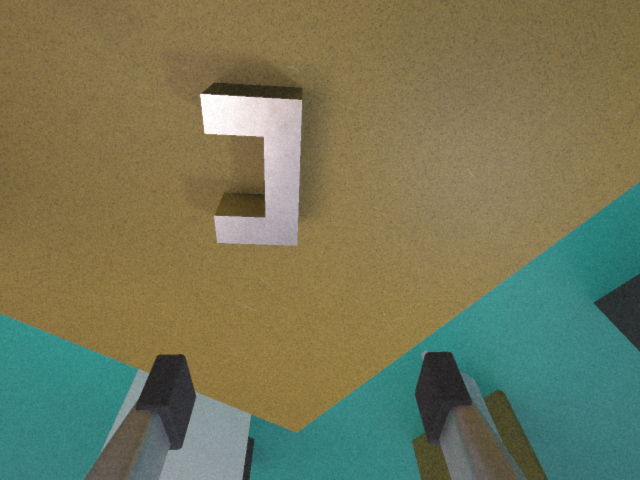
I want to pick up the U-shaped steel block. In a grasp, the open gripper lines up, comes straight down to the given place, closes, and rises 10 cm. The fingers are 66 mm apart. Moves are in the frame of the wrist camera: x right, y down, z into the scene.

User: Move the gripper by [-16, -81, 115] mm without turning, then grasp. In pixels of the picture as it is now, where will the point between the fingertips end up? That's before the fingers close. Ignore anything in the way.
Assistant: [287, 170]

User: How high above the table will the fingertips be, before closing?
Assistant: 17 mm

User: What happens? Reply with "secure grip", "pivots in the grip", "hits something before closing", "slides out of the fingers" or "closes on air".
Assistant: secure grip

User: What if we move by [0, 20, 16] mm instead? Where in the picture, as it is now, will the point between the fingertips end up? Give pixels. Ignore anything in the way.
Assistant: [308, 415]

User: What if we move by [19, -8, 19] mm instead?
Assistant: [364, 331]

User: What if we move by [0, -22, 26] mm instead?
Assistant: [309, 288]

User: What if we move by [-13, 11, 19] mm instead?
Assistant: [271, 384]

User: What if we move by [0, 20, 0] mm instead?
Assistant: [306, 445]

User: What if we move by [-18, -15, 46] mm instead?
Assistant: [267, 297]

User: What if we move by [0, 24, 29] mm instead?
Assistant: [309, 409]
